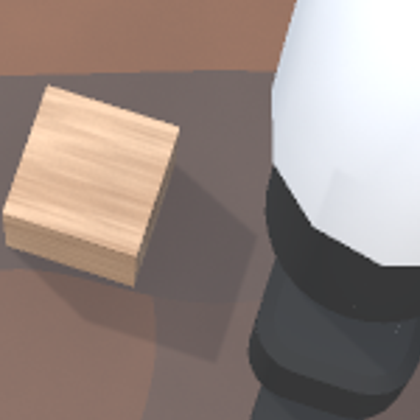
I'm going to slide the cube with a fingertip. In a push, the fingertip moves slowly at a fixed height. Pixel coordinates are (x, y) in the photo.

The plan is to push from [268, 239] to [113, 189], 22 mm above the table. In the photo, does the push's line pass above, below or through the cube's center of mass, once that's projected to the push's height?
Through it

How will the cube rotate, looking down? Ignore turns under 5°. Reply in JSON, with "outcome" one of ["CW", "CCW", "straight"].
{"outcome": "straight"}
